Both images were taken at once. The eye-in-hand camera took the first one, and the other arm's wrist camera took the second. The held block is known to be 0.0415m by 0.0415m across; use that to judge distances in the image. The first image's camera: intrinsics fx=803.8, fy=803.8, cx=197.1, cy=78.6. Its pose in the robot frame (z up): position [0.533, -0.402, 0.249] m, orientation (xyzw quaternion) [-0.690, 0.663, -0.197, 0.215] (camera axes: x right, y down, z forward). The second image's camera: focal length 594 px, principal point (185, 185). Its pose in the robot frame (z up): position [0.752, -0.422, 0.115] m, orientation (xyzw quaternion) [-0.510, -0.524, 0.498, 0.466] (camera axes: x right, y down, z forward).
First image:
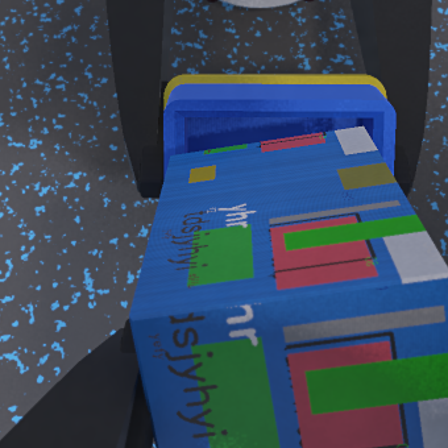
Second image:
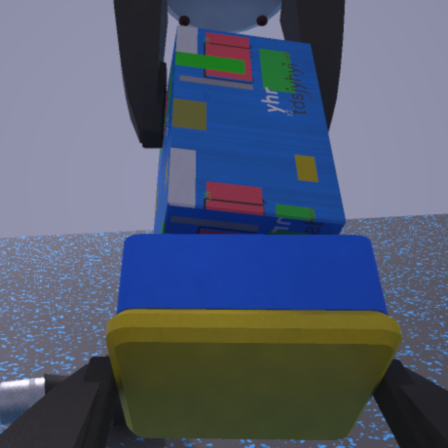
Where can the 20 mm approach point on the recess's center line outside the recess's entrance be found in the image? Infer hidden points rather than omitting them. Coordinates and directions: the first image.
(283, 244)
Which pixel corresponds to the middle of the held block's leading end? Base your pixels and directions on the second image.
(238, 264)
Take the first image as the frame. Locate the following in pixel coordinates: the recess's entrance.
(277, 210)
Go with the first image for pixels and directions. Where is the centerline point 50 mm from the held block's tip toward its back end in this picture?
(298, 354)
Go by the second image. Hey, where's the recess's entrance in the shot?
(240, 299)
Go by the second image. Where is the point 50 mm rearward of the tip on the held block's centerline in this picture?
(232, 129)
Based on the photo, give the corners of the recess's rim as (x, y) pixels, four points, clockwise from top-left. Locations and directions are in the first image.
(183, 119), (375, 119), (368, 297), (185, 295)
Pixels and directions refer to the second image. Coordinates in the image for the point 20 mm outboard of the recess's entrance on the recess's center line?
(237, 232)
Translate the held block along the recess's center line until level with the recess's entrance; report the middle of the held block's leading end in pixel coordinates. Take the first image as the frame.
(277, 213)
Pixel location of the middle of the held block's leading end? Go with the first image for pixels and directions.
(280, 230)
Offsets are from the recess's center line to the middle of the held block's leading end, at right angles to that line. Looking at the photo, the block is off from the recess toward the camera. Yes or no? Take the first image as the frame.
No
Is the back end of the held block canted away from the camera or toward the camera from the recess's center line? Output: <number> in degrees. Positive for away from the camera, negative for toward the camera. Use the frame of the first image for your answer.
0
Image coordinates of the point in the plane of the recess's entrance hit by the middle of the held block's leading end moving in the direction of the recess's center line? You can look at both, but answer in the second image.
(240, 301)
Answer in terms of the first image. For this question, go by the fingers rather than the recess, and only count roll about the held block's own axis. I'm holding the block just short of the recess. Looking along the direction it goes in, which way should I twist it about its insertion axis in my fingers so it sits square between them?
Clockwise
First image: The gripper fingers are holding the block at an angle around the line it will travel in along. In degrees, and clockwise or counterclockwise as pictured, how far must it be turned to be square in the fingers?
9 degrees, clockwise
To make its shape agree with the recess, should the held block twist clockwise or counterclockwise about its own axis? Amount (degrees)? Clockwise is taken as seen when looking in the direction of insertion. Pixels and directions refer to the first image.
clockwise, 9°
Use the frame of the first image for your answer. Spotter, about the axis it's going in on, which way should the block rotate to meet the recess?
Clockwise
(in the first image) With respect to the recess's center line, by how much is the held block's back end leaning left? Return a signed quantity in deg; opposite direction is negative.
0
